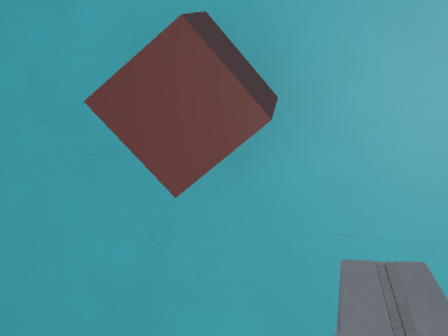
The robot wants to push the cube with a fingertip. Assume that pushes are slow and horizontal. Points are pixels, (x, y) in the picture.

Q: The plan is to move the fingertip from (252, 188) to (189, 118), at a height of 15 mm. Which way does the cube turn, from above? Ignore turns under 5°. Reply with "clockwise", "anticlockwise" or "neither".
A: clockwise
